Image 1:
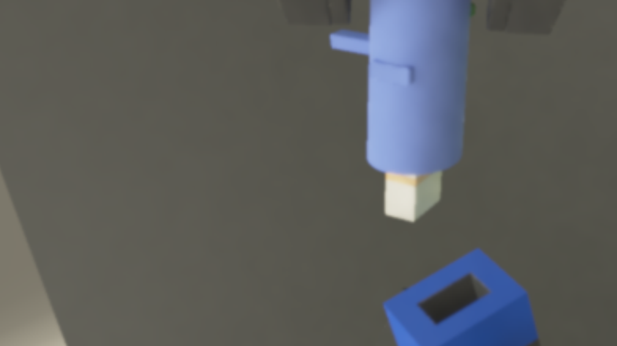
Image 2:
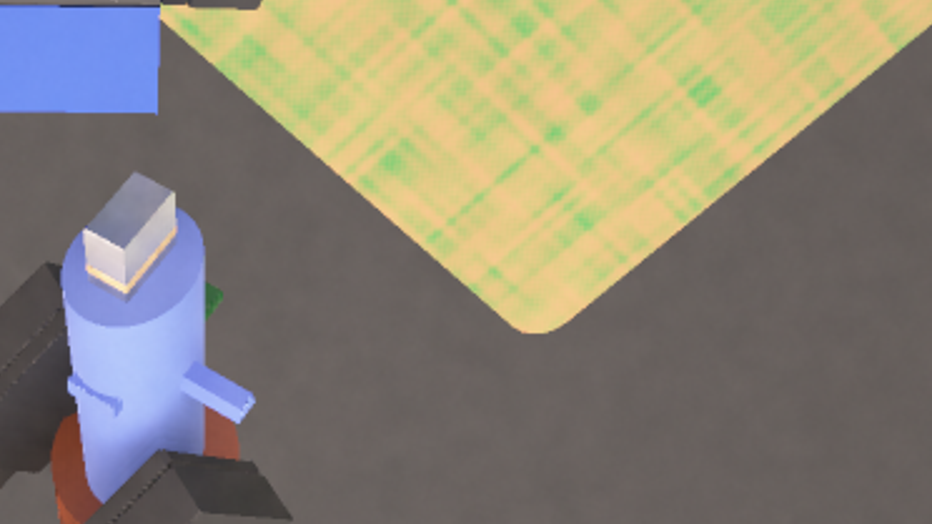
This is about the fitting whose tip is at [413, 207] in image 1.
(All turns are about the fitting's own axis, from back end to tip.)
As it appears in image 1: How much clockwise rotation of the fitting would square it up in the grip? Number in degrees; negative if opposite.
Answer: -27
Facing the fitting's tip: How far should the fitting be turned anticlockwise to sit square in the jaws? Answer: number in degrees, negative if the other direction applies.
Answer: -27
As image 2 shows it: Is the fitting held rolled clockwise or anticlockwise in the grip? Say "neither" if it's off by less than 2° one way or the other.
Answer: Anticlockwise
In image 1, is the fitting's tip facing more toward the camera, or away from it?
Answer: Away
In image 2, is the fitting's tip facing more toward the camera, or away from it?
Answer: Toward
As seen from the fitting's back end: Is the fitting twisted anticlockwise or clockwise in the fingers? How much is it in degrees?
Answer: 27° clockwise
